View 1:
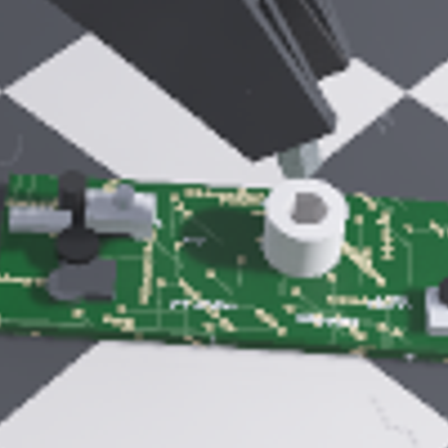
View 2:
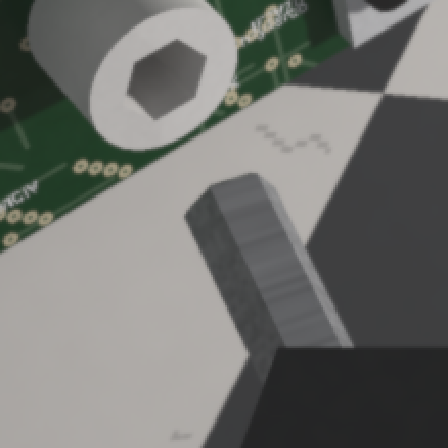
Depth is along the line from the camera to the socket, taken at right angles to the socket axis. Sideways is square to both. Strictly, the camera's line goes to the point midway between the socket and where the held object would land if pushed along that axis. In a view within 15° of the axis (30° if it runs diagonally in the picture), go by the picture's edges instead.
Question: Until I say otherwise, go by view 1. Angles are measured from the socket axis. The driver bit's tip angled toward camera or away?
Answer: away
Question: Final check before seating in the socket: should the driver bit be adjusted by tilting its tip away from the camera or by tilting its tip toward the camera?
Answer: It should be adjusted by tilting its tip 17.0° toward the camera.
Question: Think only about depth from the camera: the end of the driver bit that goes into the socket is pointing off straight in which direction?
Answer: Away from the camera
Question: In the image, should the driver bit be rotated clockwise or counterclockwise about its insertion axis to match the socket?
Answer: counterclockwise
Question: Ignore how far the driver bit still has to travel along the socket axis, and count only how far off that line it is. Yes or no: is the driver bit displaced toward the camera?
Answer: Yes
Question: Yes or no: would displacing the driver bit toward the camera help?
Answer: No
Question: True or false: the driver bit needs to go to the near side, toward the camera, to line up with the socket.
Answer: False
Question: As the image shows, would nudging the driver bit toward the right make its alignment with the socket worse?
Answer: No
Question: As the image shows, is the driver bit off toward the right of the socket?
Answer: No
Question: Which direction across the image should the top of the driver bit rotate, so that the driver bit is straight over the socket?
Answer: Right
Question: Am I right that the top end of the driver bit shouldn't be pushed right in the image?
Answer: No
